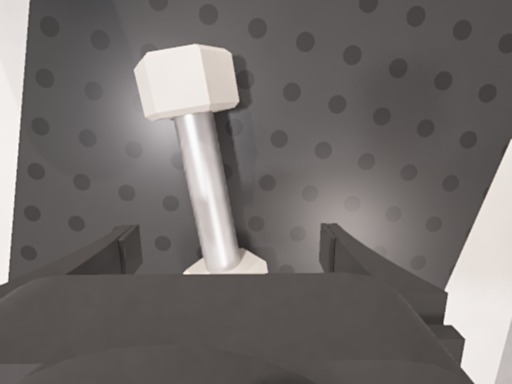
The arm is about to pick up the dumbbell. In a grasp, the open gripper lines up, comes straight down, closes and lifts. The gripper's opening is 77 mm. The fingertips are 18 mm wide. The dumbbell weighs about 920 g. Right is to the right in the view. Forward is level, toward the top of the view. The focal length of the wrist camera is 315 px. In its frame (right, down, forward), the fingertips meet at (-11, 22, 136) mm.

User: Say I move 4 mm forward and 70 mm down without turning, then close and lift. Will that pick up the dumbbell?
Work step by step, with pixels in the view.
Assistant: Open fingertips: (178, 194) and (297, 193)
Their height above the table: 24 mm
Way in: clear.
The fingers overlap it by 13 mm from their tips.
Width at the pads: 24 mm
Once gripped, the pads press on it head-on.
Weight: about 920 g
Center of mass: (209, 193), 1 mm horizontally from the middle of where it's gripped
The pads can hold that.
Answer: Yes.
